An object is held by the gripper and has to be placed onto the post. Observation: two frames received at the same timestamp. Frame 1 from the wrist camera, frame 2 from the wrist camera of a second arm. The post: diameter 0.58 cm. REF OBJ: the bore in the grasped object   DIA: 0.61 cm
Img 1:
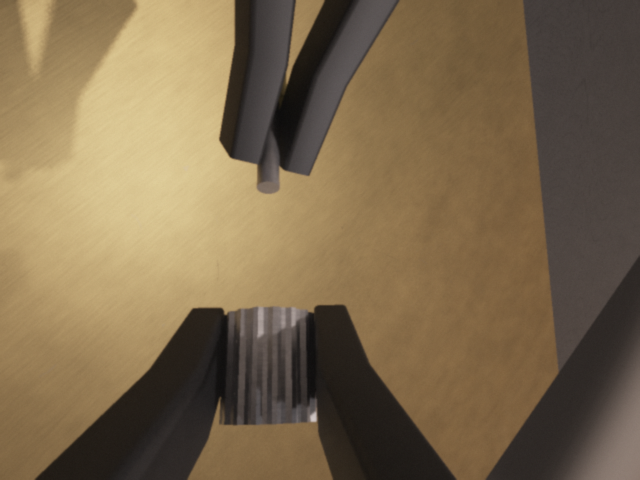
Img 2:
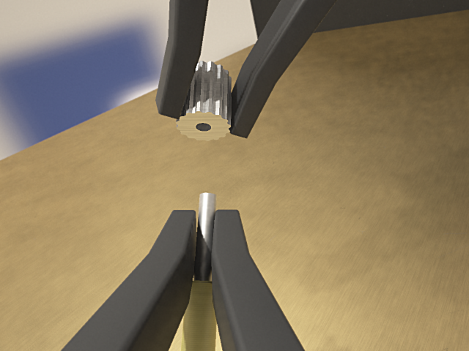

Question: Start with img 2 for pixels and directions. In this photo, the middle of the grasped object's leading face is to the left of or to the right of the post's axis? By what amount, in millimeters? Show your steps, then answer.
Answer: Leading end at (203, 127), post at (208, 195)
Gap along the axis ≈ 30.0 mm
Pushed straight on, it lands at (197, 201)
Its miss has a component of 10.1 px to the left
Scale that way ≈ 2.89 px/mm
Offset = 10.1 / 2.89 = 3.5 mm
Answer: 3.5 mm left
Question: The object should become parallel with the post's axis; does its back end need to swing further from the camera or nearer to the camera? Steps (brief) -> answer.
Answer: Leading end at (203, 127)
20 mm back along its center line: (205, 86)
If it were straight, that would be at (206, 84)
The difference has a component of 2.3 px further from the camera
At about 1.43 px/mm, that's 2.3 / 1.43 = 1.6 mm
Its back end leans asin(1.6 / 20) = 5° that way, so its leading end points nearer to the camera
Answer: Nearer
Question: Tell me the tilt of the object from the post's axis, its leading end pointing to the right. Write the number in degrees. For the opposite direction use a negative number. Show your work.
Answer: Leading end at (203, 127)
20 mm back along its center line: (205, 86)
If it were straight, that would be at (206, 84)
The difference has a component of 1.0 px to the left
At about 2.42 px/mm, that's 1.0 / 2.42 = 0.4 mm
Its back end leans asin(0.4 / 20) = 1° that way, so its leading end points to the right
Answer: 1
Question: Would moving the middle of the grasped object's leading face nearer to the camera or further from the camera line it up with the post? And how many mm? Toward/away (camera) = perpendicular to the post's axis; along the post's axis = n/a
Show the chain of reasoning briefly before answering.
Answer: Img 2: leading end at (203, 127), post at (208, 195)
Img 1: leading end at (269, 315), post at (268, 187)
Let g be the gap along the axis, d the offset away from img 2's camera, and s the offset to the right in img 2
s ≈ -3.5 mm
In img 2 it looks 26.5 mm out along the axis: 0.96 g - 0.27 d = 26.5
In img 1 it looks 30.6 mm out along the axis: 0.85 g + 0.51 d - 0.15 s = 30.6
Solving: g = 30.1 mm, d = 8.8 mm
Answer: 8.8 mm nearer
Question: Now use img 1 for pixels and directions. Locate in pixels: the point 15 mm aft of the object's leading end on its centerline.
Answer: (269, 381)
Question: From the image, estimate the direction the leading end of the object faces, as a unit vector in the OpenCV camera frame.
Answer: [-0.03, -0.94, 0.35]
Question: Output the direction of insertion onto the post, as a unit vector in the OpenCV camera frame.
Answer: [-0.04, -0.90, 0.43]
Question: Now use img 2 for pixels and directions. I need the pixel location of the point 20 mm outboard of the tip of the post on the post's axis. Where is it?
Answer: (211, 141)
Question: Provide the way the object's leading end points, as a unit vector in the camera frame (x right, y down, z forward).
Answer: [-0.01, 0.92, -0.40]
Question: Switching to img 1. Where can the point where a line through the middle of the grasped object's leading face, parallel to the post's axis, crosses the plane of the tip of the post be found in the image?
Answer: (270, 207)
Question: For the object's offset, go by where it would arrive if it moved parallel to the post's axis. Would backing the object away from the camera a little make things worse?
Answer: Yes
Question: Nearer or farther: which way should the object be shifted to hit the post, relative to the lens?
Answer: Nearer
